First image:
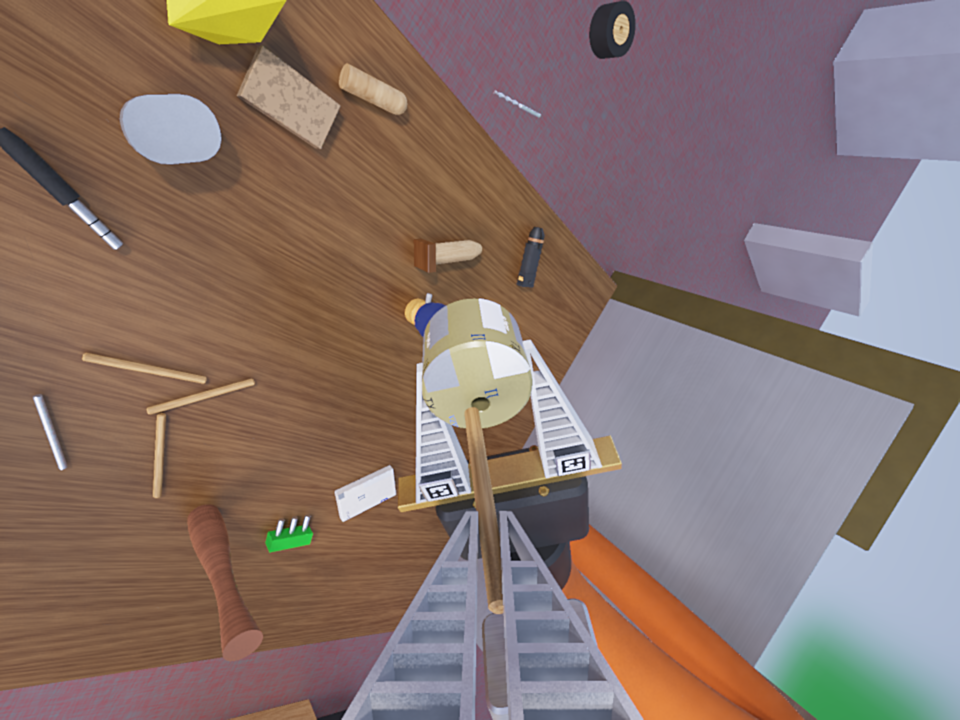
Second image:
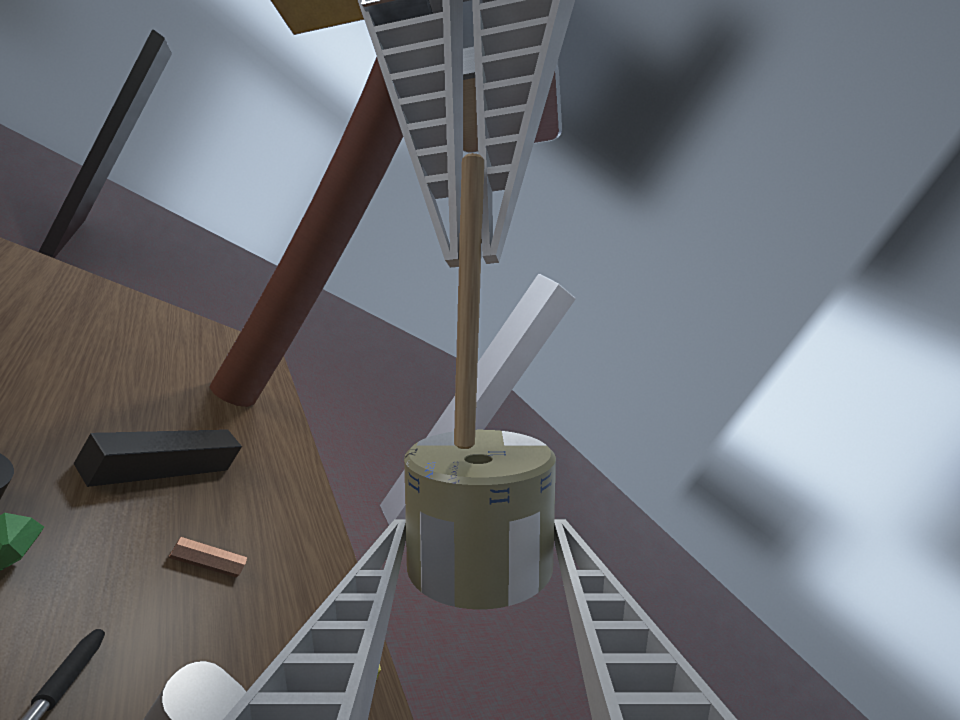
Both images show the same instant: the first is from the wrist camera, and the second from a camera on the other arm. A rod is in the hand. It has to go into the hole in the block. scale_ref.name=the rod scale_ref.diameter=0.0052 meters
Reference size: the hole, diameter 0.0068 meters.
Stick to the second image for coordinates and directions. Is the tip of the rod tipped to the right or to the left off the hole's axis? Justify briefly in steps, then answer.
Tip at (464, 447)
50 mm back along its center line: (470, 237)
If it were straight, that would be at (463, 237)
The difference has a component of 7.4 px to the right
At about 4.33 px/mm, that's 7.4 / 4.33 = 1.7 mm
Its tail end leans asin(1.7 / 50) = 2° that way, so its tip points to the left
Answer: left

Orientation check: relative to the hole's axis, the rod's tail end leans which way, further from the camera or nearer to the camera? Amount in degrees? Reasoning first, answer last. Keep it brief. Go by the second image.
If it were straight, the rod would be seen about 71° from end-on
It's seen about 73° from end-on
Its tail end leans 73 - 71 = 2° further from the camera, so its tip points nearer to the camera
Answer: further, 2 degrees

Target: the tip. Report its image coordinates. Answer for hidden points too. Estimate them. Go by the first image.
(471, 411)

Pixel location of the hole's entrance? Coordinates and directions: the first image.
(480, 404)

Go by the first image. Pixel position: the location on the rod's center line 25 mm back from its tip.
(479, 464)

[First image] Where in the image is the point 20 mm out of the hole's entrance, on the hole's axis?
(485, 445)

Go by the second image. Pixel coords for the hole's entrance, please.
(478, 458)

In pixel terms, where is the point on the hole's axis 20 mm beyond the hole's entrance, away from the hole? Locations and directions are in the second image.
(478, 378)

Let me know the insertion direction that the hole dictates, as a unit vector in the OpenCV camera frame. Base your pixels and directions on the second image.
[0.00, 0.99, 0.13]

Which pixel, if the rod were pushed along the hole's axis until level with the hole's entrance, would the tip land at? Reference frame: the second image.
(464, 458)

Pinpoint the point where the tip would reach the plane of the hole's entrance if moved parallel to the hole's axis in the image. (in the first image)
(471, 405)

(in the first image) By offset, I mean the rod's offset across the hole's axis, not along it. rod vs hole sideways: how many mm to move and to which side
3.5 mm, right

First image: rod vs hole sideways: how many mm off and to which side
3.5 mm, left

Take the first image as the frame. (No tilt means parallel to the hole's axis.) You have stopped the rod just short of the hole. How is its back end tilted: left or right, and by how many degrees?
Right, 2°
